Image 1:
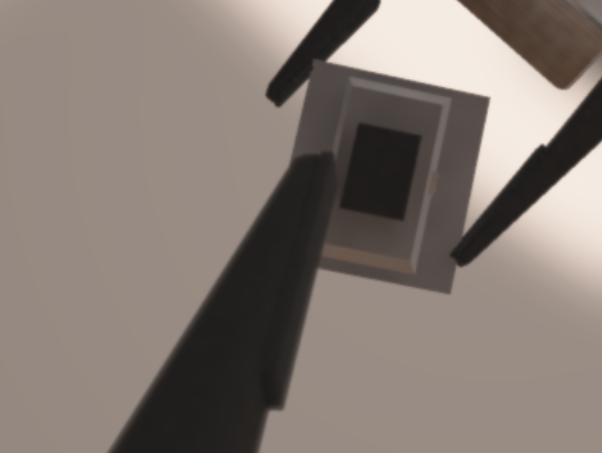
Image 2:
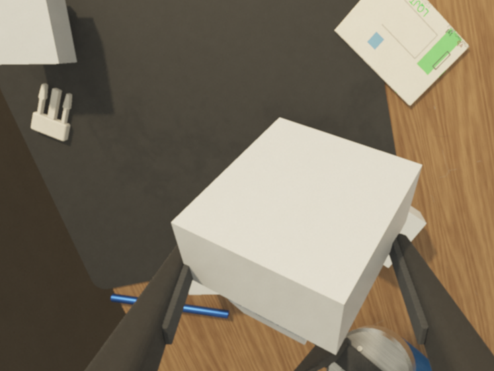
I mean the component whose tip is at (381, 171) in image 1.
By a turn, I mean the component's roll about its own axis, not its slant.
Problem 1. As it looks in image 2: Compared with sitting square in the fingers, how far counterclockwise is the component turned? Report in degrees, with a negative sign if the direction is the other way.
-30
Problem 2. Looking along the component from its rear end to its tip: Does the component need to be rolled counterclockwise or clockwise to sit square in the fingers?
Counterclockwise
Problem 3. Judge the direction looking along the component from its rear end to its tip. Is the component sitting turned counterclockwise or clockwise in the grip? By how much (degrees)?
Clockwise, 30°
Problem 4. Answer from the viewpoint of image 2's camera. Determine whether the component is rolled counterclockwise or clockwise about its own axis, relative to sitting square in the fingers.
Clockwise
